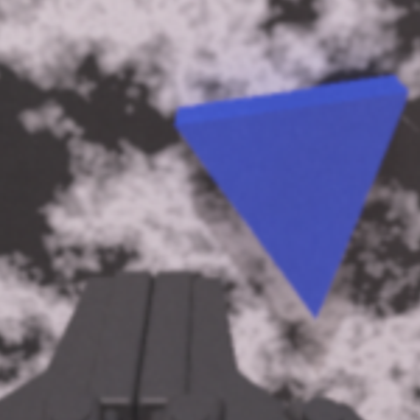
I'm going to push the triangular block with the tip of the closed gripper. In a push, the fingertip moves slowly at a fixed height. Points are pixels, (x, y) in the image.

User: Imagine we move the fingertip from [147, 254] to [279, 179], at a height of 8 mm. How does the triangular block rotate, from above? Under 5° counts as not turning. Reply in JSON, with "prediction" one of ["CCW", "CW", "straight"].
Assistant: {"prediction": "straight"}
